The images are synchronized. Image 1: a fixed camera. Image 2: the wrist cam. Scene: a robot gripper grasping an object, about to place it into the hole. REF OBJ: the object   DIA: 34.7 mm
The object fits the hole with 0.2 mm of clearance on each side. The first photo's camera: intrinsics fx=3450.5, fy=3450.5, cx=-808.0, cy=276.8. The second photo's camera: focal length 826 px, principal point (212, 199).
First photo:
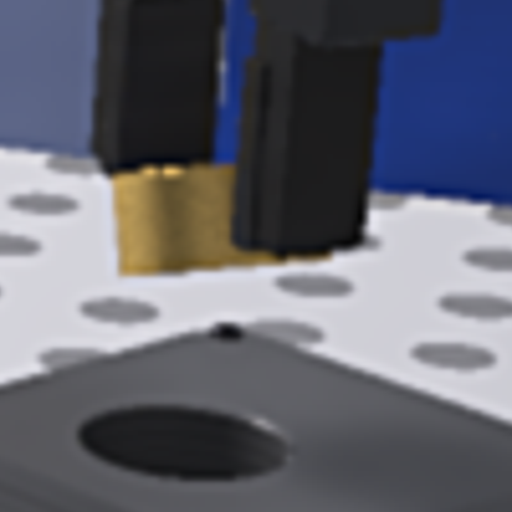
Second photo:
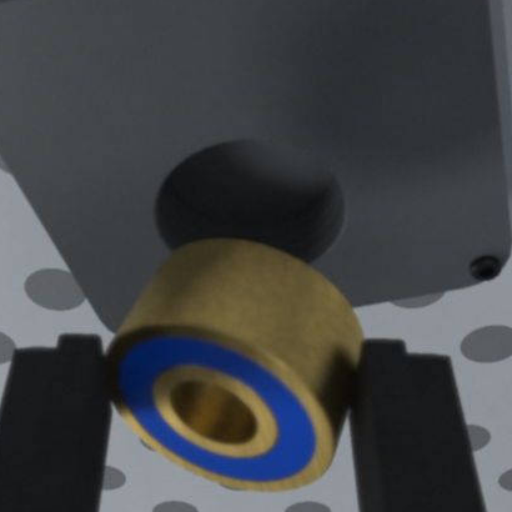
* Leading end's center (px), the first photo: (224, 269)
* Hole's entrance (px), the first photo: (184, 441)
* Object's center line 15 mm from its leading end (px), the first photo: (217, 181)
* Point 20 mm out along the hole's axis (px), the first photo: (193, 331)
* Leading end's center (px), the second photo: (254, 326)
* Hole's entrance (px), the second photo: (250, 216)
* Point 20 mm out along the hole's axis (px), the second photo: (251, 296)
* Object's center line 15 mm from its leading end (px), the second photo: (218, 401)
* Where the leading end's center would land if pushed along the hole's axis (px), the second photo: (252, 195)
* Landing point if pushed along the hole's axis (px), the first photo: (211, 438)
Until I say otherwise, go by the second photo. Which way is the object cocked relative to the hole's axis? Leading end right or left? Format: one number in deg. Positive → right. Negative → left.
20
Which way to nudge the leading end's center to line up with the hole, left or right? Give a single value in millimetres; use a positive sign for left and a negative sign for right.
0.4
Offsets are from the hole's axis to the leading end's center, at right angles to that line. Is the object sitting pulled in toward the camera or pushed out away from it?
Pulled in toward the camera, 5.0 mm.
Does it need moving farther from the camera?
Yes.
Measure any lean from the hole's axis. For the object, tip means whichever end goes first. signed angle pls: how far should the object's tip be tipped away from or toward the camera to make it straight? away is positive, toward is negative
-3°
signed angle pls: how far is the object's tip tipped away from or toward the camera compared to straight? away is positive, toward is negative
+3°
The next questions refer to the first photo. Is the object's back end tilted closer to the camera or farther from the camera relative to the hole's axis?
Farther
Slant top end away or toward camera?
toward
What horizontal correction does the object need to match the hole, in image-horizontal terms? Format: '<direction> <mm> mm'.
left 4.4 mm
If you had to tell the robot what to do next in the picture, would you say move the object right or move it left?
I'd say move it left.
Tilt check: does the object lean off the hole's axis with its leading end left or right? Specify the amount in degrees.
Right, 9°
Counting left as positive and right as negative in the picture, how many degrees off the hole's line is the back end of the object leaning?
9°
